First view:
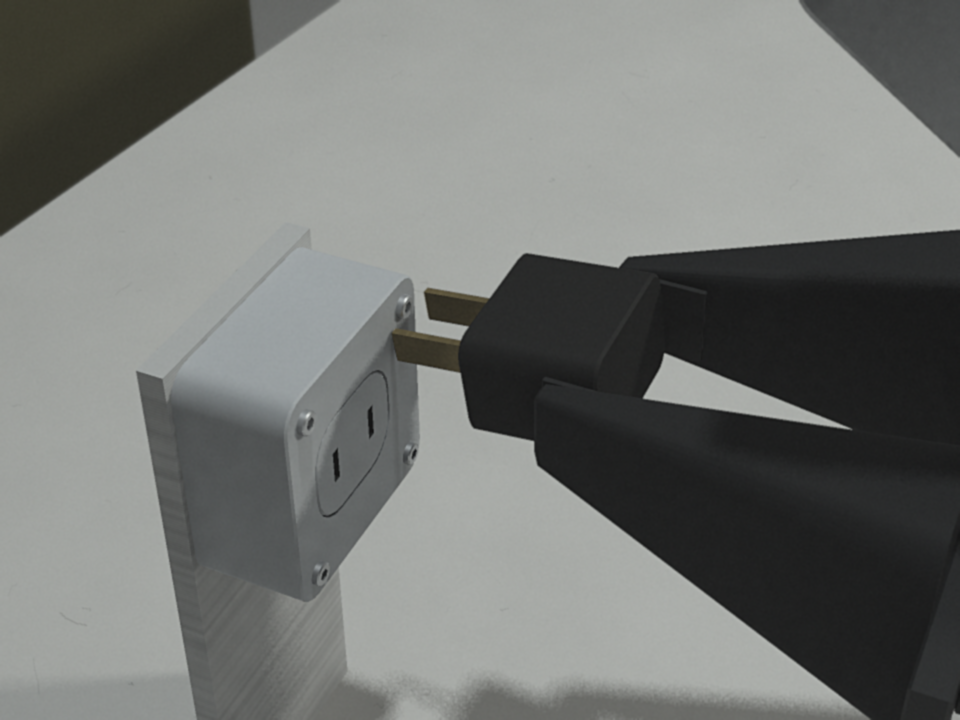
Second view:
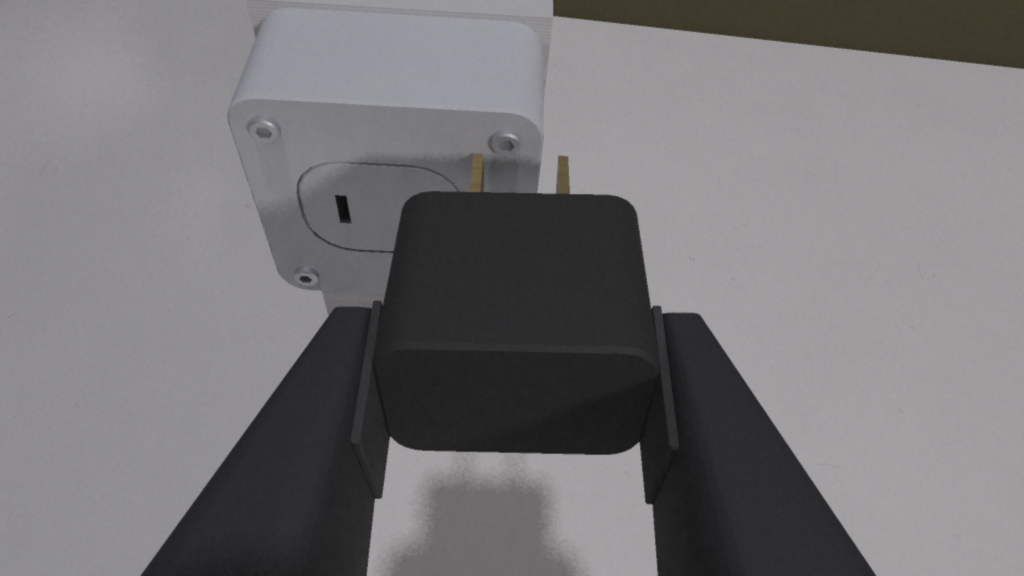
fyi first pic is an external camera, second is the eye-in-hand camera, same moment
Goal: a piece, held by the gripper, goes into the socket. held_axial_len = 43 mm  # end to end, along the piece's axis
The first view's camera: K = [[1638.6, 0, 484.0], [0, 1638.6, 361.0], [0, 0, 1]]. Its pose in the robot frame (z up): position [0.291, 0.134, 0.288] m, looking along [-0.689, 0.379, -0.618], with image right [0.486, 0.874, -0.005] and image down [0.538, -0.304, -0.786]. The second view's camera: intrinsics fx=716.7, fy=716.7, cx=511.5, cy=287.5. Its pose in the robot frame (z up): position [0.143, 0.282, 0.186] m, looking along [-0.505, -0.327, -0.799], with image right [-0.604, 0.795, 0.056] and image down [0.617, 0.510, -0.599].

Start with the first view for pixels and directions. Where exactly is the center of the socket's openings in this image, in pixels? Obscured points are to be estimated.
(353, 443)
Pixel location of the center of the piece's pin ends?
(410, 323)
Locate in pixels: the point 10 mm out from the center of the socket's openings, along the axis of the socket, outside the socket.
(404, 459)
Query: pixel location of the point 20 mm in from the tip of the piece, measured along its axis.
(510, 341)
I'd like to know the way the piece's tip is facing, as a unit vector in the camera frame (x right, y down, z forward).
[-0.90, -0.17, 0.41]
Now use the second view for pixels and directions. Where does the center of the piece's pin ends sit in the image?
(520, 170)
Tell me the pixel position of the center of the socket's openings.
(382, 211)
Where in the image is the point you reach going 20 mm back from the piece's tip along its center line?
(518, 261)
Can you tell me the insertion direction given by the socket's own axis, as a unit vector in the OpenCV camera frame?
[0.02, -0.80, 0.60]
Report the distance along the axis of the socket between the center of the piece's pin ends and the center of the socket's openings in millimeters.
0.5 mm
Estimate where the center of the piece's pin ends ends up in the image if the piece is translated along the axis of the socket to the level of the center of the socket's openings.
(520, 168)
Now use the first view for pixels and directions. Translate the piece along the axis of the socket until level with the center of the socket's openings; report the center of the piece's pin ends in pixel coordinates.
(408, 322)
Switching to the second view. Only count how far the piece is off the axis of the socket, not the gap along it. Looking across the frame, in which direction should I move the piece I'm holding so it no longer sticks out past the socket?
To the left.
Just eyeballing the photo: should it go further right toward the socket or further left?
It should go further left.
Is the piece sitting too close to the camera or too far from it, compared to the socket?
Too close
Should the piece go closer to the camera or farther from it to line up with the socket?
Farther
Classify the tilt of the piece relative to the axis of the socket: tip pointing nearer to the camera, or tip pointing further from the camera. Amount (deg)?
6° further
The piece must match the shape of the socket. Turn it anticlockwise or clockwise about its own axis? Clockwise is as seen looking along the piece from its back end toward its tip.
Clockwise
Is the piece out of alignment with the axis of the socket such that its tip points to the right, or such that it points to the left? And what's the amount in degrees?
1° right
